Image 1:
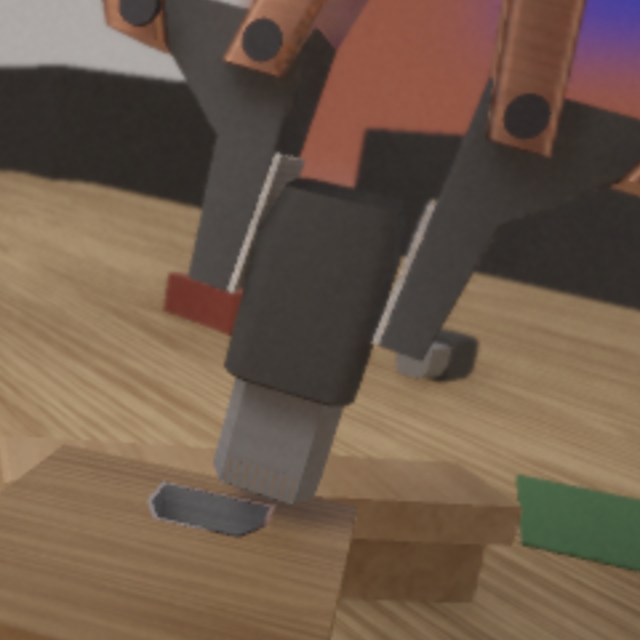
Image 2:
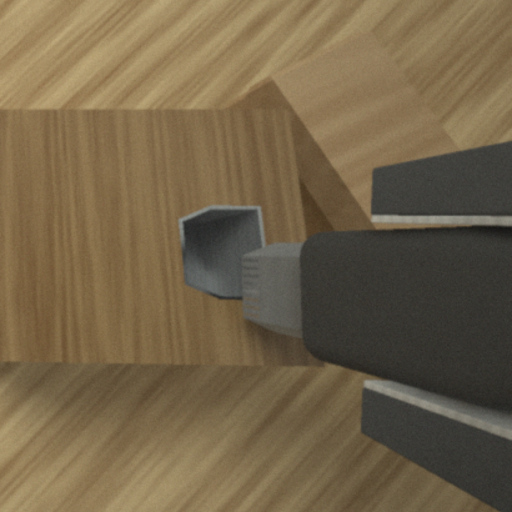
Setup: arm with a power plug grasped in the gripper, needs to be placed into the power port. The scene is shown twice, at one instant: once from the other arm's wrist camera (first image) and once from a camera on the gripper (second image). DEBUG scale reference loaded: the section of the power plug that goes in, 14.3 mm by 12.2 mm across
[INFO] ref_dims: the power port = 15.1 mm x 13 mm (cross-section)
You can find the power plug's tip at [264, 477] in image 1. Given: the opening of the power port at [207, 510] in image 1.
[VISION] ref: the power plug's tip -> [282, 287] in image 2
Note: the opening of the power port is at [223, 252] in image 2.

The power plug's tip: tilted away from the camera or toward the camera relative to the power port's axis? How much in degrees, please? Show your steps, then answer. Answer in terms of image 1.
If it were straight, the power plug would be seen about 71° from end-on
It's seen about 67° from end-on
Its tail end leans 71 - 67 = 4° toward the camera, so its tip points away from the camera
So: 4 degrees away
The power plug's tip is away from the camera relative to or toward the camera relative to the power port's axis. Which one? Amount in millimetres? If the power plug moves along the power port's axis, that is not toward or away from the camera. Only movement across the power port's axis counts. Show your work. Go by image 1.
Image 1: tip at [264, 477], power port at [207, 510]
Image 2: tip at [282, 287], power port at [223, 252]
Let g be the gap along the axis, d the offset away from image 1's camera, and s the offset to the right in image 1
s ≈ 6.8 mm
In image 1 it looks 5.7 mm out along the axis: 0.93 g + 0.36 d - 0.01 s = 5.7
In image 2 it looks 6.2 mm out along the axis: 0.58 g + 0.81 d - 0.02 s = 6.2
Solving: g = 4.4 mm, d = 4.7 mm
So: 4.7 mm away
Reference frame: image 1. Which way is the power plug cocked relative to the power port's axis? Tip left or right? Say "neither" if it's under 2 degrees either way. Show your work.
Tip at [264, 477]
30 mm back along its center line: [325, 265]
If it were straight, that would be at [301, 258]
The difference has a component of 24.3 px right
At about 8.08 px/mm, that's 24.3 / 8.08 = 3.0 mm
Its tail end leans asin(3.0 / 30) = 6° that way, so its tip points left
So: left
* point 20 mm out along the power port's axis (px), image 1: [229, 366]
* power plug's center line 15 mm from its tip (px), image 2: [372, 297]
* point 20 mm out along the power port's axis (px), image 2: [333, 236]
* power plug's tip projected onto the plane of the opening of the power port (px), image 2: [261, 288]
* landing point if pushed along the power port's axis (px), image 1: [259, 506]
